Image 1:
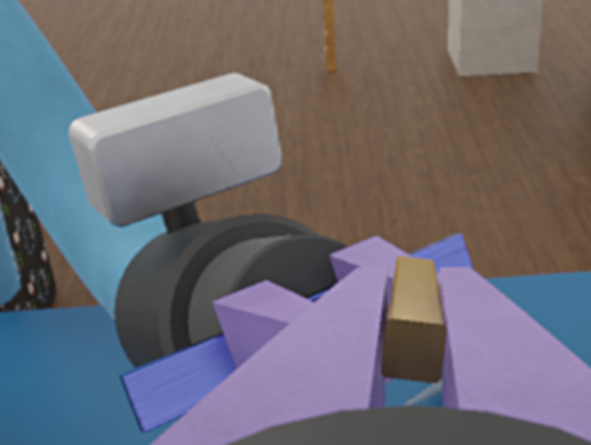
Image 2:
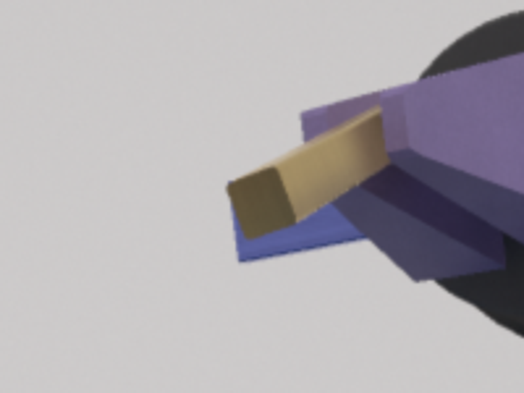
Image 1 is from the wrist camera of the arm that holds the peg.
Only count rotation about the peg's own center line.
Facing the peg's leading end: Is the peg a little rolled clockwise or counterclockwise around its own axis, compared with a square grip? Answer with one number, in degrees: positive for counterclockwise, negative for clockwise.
7
